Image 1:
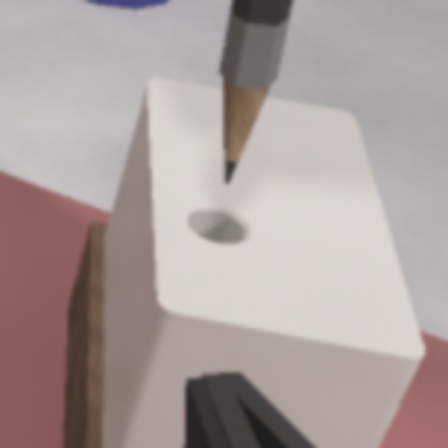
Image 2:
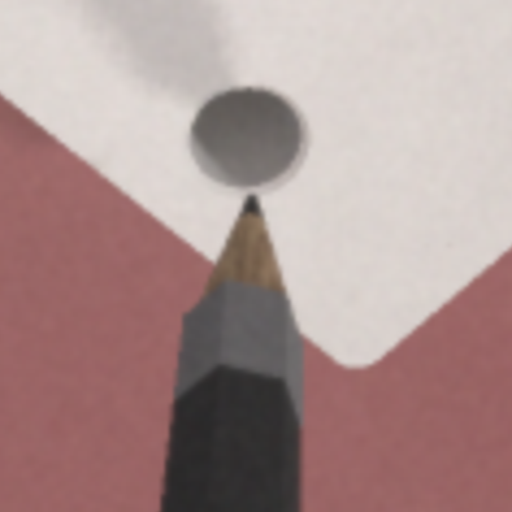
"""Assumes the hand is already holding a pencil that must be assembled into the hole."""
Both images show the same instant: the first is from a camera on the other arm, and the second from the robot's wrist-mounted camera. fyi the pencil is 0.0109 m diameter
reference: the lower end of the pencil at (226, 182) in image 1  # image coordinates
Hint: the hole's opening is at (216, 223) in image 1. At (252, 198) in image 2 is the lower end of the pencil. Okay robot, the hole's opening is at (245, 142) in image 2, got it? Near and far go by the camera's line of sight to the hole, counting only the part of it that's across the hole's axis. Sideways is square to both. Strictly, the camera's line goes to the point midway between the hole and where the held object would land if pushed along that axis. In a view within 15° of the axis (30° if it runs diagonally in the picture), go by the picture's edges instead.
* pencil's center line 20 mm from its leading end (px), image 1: (244, 93)
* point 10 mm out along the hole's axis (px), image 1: (230, 184)
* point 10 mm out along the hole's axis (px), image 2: (254, 187)
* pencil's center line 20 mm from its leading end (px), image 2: (244, 307)
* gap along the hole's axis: 11 mm
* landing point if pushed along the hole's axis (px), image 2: (243, 150)
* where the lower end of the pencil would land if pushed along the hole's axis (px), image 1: (212, 224)
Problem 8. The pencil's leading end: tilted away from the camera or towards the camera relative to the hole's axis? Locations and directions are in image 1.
towards
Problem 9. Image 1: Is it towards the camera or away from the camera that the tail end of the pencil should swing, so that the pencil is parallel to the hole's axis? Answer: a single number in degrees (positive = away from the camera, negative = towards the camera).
-3
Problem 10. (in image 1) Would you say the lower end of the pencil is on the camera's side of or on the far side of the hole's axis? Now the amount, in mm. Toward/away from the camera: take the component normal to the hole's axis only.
1 mm to the camera's side
